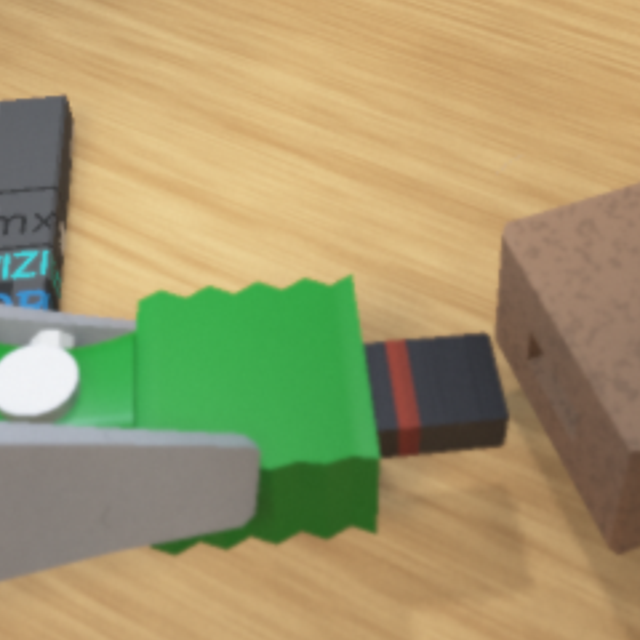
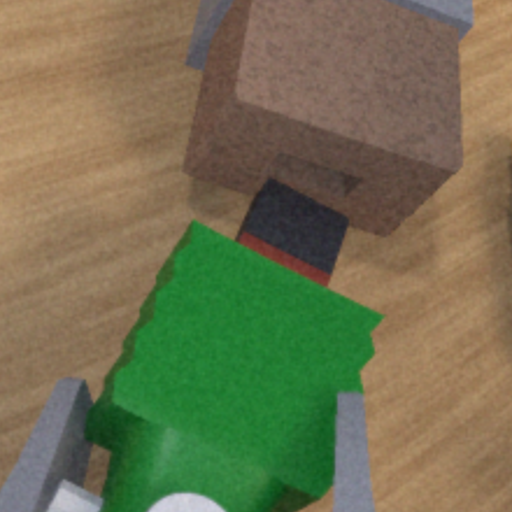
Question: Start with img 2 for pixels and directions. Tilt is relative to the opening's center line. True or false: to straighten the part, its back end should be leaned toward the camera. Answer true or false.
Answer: false
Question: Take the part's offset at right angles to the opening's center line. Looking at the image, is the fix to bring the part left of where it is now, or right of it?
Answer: The fix is to bring it right.
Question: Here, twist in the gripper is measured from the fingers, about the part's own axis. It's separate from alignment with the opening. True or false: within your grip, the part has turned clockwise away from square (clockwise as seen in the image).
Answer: True
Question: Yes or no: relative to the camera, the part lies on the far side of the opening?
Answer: No
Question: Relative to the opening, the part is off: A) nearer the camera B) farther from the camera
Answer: A
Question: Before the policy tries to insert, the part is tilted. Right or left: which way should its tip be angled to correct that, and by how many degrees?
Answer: Left, 11 degrees
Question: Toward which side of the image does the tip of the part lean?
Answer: Right
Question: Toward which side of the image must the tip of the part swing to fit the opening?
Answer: Left
